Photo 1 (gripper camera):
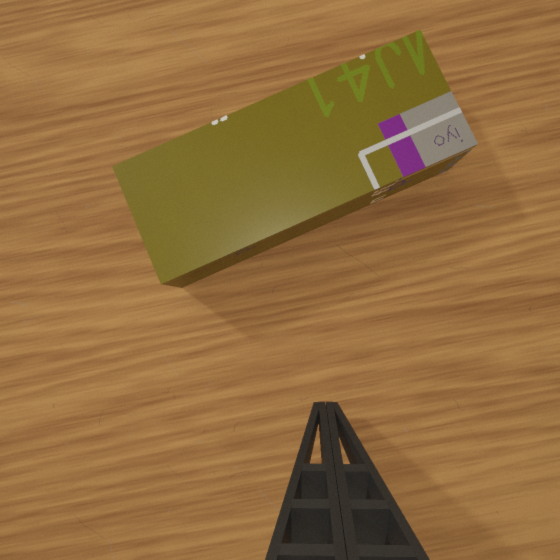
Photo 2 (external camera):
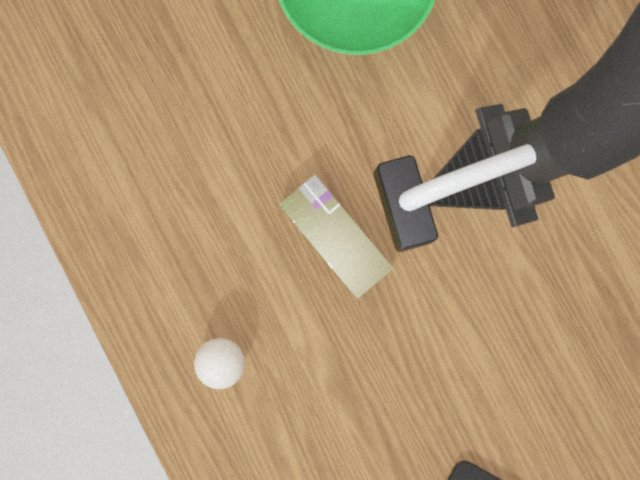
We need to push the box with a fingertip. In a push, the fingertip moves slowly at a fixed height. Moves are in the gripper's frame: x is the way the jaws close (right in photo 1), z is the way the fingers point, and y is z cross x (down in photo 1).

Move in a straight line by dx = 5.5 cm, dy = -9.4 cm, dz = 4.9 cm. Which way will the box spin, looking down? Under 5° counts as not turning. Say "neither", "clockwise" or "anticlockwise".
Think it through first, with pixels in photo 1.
The push goes from (325, 408) to (481, 92).
In photo 1, it goes mostly up.
The center of mass is at (292, 168).
The push's line passes right of the center of mass.
Pushing up, right of the center of mass, turns it counterclockwise.
Answer: anticlockwise

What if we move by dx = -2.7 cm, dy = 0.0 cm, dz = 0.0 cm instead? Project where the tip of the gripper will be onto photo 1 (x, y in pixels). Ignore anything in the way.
(244, 408)

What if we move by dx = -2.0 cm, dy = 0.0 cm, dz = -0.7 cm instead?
(263, 423)
